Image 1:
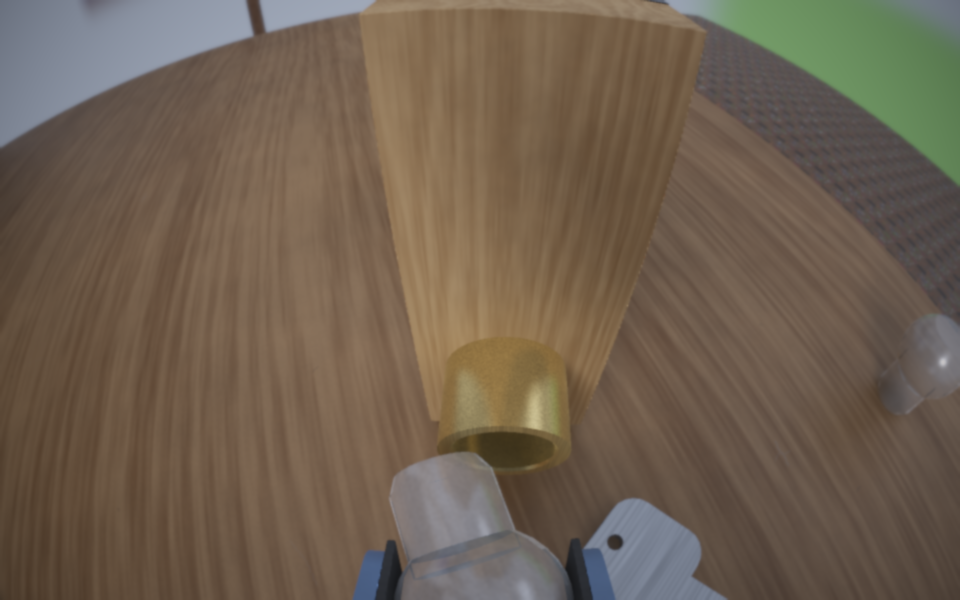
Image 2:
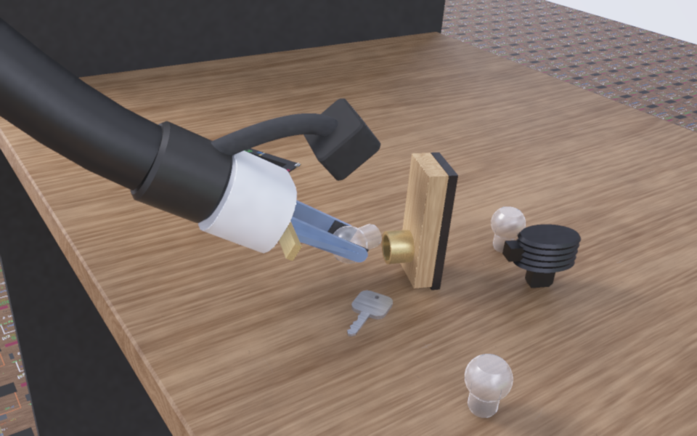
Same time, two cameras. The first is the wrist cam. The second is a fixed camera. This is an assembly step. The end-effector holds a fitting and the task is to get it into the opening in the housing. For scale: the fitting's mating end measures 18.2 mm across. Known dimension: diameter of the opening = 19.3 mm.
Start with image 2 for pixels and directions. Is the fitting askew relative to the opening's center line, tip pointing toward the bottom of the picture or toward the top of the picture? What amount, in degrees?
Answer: 15° up
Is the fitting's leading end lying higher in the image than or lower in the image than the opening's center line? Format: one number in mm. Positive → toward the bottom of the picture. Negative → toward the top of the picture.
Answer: -11
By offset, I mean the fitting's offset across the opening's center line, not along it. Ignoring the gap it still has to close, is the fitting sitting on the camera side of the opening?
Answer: No
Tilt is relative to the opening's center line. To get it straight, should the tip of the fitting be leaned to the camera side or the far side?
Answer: Lean it 16° to the camera side.
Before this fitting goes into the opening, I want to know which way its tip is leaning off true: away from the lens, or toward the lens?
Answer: Away from the lens
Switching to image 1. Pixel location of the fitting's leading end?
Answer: (436, 470)
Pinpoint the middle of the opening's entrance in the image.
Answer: (503, 453)
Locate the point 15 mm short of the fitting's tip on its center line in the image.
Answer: (463, 552)
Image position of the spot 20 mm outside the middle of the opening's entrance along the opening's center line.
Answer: (501, 559)
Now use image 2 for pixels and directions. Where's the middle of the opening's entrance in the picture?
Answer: (386, 247)
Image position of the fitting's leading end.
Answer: (375, 234)
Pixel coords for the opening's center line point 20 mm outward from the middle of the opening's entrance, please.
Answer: (360, 249)
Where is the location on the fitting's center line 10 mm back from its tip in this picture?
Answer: (365, 238)
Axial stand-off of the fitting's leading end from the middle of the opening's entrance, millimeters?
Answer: 6 mm
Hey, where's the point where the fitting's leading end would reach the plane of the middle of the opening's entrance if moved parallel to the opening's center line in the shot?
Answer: (382, 233)
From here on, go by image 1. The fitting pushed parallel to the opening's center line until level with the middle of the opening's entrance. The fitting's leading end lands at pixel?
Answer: (439, 440)
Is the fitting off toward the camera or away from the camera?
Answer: toward the camera
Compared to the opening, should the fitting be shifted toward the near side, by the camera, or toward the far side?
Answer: Toward the far side, 5 mm.
